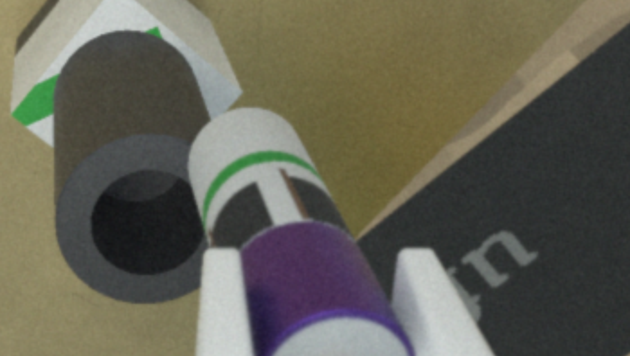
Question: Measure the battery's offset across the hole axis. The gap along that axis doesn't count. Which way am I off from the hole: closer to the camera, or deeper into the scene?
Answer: Closer to the camera.
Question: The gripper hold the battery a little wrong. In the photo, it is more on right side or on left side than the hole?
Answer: Right side
